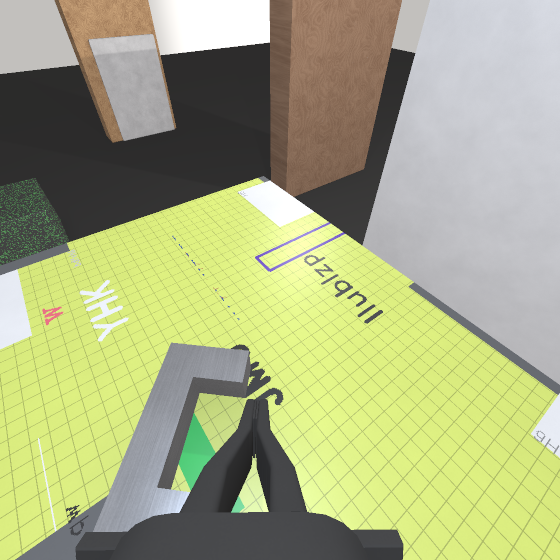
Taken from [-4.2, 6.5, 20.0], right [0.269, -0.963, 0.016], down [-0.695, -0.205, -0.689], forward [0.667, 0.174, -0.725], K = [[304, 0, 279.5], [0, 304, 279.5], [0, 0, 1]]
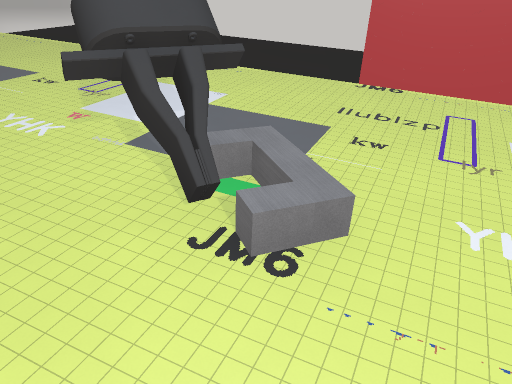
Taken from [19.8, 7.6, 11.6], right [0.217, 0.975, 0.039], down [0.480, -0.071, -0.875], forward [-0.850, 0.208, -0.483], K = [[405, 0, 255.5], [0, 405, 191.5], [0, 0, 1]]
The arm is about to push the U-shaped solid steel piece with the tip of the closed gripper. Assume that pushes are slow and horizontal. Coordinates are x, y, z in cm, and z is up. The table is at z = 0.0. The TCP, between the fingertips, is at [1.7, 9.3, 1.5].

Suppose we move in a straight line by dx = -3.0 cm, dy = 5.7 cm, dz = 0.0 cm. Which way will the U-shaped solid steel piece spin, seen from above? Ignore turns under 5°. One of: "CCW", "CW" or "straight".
straight

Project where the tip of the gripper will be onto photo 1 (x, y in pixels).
[142, 441]

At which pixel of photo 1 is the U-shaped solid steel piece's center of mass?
[180, 432]

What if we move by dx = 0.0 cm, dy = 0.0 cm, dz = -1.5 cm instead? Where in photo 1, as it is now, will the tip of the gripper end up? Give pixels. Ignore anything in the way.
[258, 426]

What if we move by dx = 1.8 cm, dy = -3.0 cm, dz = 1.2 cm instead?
[314, 393]
